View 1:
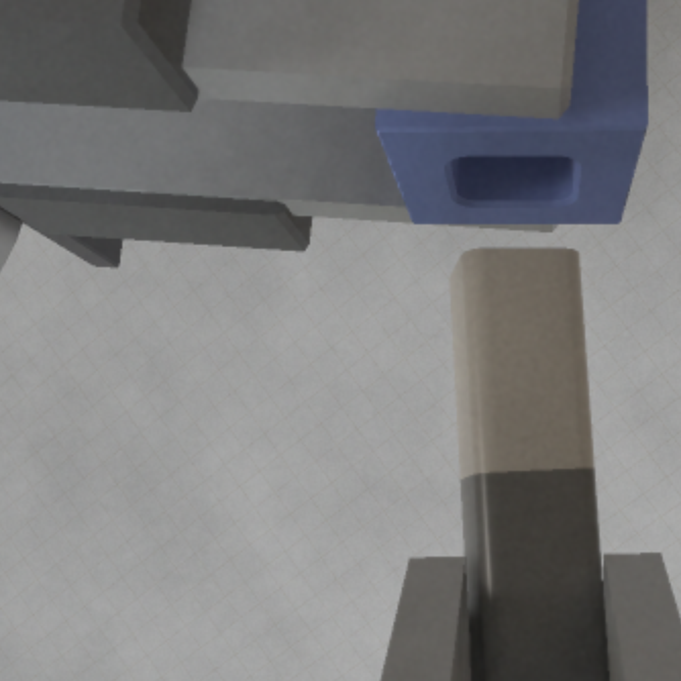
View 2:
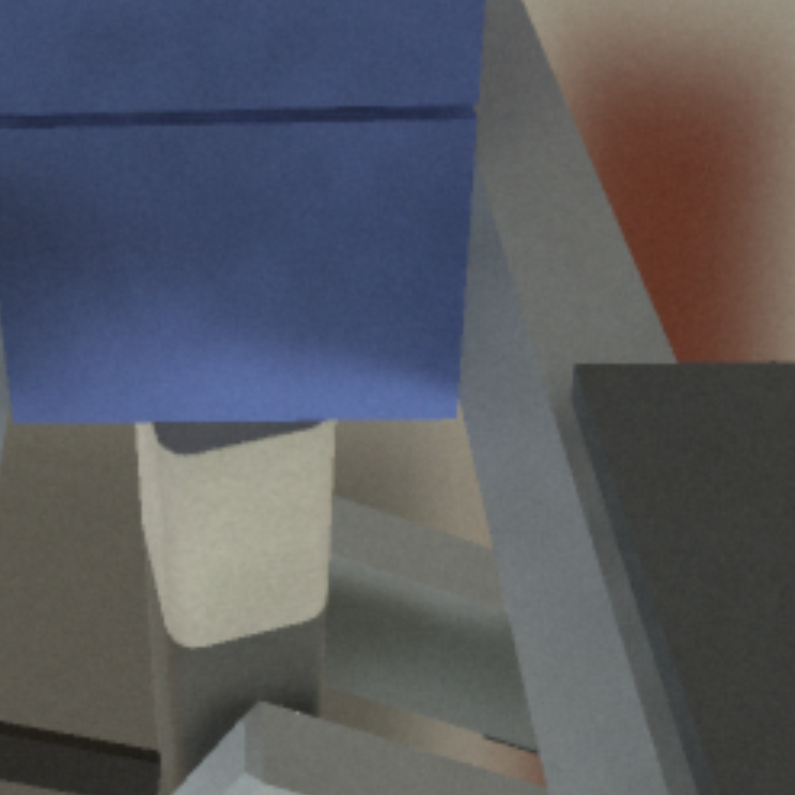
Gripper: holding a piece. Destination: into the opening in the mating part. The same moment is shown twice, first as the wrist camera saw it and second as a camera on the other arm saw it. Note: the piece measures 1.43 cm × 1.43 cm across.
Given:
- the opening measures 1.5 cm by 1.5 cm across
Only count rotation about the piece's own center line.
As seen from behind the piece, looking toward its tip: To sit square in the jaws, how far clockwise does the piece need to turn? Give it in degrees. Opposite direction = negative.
-14
